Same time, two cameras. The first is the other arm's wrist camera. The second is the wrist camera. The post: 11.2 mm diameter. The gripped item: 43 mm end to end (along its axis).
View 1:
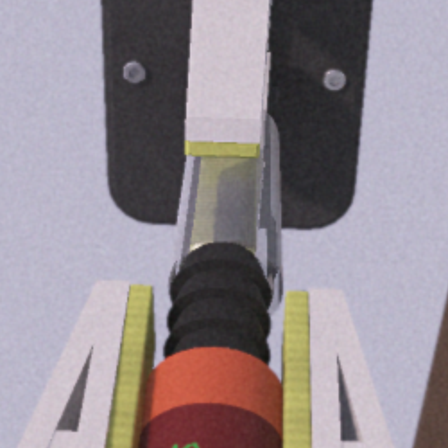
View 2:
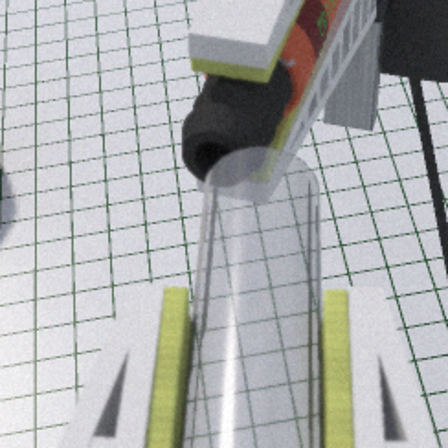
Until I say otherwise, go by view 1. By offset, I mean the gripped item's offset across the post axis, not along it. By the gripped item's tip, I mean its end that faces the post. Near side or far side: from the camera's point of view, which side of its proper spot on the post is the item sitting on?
Far side

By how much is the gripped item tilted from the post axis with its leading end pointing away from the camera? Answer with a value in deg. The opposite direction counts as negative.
-14

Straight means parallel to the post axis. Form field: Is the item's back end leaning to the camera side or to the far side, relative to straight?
The back end leans 14° to the far side.

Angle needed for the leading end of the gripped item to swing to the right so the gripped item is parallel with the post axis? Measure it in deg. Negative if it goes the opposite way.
0
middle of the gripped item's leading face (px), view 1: (225, 289)
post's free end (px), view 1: (222, 270)
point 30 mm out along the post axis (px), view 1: (232, 109)
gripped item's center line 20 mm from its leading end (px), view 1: (230, 210)
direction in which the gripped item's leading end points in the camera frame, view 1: [0.00, 0.50, -0.87]
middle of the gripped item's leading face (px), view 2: (262, 190)
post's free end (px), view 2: (215, 159)
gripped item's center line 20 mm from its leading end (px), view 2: (257, 314)
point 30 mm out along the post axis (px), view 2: (130, 339)
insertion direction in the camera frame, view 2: [0.25, -0.68, 0.69]
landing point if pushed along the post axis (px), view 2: (270, 171)
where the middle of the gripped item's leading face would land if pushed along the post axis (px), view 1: (224, 312)

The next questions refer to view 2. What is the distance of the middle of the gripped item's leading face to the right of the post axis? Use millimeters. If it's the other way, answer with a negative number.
7
